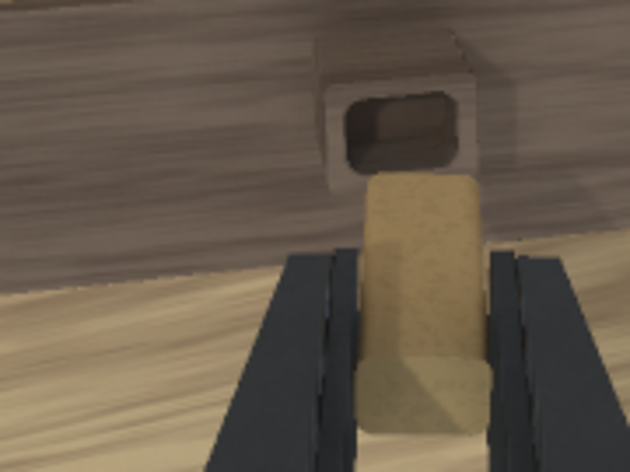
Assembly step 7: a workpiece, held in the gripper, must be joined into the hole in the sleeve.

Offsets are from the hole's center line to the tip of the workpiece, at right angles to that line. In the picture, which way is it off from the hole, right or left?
left
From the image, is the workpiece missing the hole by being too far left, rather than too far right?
Yes
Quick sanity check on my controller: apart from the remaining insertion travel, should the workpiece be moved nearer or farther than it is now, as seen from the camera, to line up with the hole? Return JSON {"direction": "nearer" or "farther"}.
{"direction": "farther"}
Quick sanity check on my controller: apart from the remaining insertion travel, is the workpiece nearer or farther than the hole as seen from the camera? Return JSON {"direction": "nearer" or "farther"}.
{"direction": "nearer"}
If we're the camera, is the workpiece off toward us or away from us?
toward us
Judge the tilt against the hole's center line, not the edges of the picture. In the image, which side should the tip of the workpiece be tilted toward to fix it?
Left
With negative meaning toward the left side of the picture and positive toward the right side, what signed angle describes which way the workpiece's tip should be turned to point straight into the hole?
-9°
